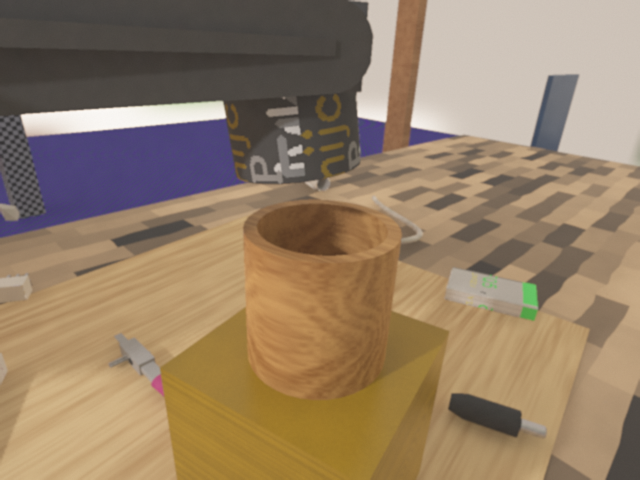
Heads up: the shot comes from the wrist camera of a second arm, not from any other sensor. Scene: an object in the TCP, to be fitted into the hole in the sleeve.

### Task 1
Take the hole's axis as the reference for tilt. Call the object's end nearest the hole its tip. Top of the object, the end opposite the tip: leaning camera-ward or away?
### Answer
Away

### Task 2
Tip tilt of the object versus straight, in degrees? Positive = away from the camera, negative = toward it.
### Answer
-2°

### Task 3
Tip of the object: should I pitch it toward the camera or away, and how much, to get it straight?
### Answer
Away, 2°

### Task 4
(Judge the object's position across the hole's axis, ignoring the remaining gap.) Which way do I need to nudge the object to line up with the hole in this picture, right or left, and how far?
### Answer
Right, 7 mm

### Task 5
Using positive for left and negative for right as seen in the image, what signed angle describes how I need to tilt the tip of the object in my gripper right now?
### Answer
8°

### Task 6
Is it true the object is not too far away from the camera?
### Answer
No

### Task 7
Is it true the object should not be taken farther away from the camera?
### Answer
Yes

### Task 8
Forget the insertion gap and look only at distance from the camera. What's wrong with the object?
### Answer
Too far from the camera.
